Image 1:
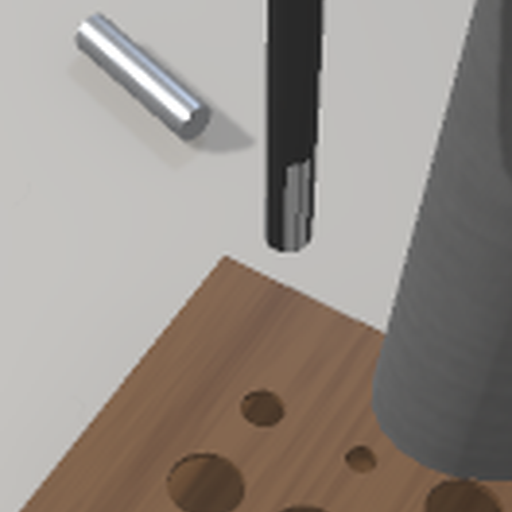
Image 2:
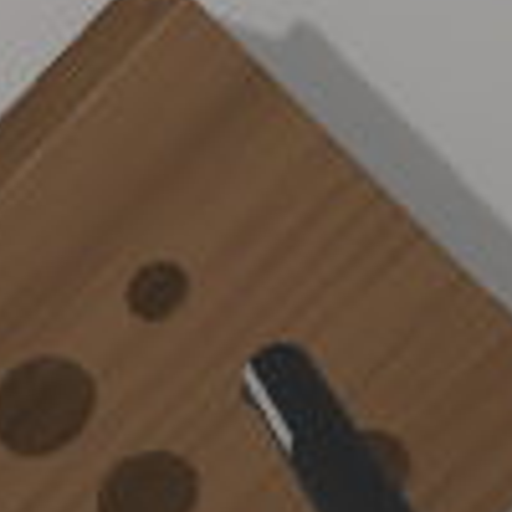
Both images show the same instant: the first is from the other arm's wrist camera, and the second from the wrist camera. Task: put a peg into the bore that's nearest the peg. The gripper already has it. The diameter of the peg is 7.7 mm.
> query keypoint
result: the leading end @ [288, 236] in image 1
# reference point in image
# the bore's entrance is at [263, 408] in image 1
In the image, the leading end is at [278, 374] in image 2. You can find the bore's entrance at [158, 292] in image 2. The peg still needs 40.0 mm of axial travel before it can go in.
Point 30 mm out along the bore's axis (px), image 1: [286, 301]
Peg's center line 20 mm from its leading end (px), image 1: [291, 147]
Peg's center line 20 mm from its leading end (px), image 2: [326, 451]
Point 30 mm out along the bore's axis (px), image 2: [240, 383]
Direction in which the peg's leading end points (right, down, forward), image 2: [-0.01, -0.40, 0.92]
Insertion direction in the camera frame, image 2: [-0.13, -0.39, 0.91]
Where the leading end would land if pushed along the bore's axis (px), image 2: [162, 253]
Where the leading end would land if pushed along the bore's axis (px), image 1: [257, 386]

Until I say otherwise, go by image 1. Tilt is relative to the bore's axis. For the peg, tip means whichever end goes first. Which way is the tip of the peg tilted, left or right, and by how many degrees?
Right, 6.3 degrees

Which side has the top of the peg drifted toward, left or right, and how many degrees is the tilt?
Left, 6.3°

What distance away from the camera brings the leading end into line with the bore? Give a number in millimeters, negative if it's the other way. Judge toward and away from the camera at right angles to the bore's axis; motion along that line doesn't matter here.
-4.8

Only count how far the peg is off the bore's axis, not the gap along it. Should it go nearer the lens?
Yes
